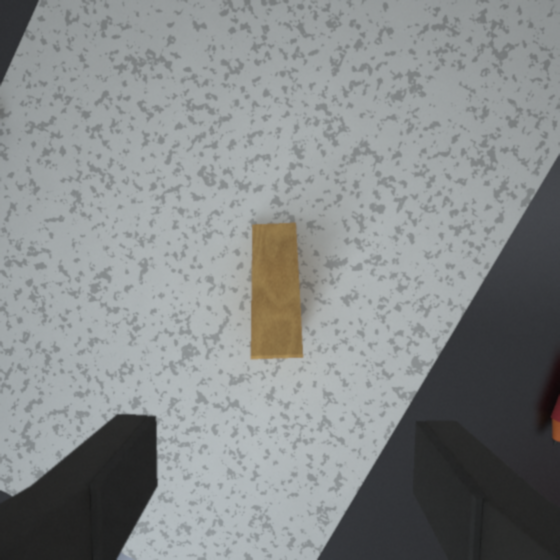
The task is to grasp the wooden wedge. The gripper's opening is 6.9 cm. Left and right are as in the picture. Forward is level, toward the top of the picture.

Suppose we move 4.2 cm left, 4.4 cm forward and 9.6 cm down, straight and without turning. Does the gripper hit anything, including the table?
No.
